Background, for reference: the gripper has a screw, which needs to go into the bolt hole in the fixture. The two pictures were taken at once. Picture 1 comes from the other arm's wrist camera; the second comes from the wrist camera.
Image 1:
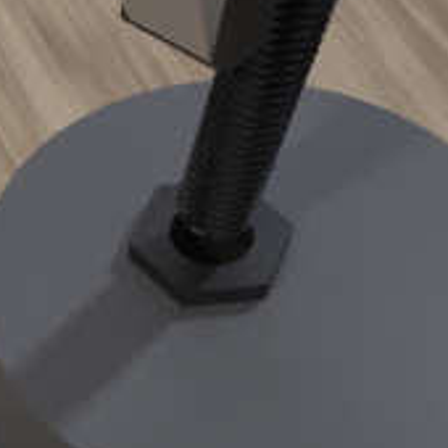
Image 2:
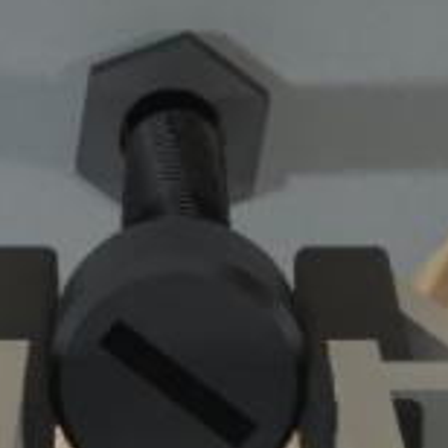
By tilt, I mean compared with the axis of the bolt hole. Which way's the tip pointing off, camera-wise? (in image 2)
Away from the camera.

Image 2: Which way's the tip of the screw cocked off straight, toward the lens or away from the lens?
Away

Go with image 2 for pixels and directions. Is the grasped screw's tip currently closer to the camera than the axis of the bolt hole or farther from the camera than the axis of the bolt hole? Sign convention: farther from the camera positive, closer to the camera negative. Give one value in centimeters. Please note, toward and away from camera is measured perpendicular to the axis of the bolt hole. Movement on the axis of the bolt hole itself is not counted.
0.0

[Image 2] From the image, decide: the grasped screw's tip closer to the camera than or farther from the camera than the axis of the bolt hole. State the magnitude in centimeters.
0.0 cm
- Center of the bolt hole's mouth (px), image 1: (211, 233)
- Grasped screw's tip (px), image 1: (214, 210)
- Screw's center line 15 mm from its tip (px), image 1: (250, 105)
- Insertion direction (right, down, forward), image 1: [0.03, 0.57, 0.82]
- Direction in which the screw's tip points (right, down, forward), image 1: [-0.06, 0.50, 0.86]
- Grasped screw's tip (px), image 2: (174, 155)
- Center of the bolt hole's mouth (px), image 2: (172, 137)
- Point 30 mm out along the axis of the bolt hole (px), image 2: (174, 317)
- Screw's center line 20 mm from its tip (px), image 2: (176, 241)
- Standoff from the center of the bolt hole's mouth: 0.4 cm
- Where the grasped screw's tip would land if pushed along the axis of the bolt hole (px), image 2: (174, 137)
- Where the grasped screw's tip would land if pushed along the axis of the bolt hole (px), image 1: (210, 234)

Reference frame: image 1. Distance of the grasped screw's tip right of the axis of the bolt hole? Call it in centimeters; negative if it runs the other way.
0.0
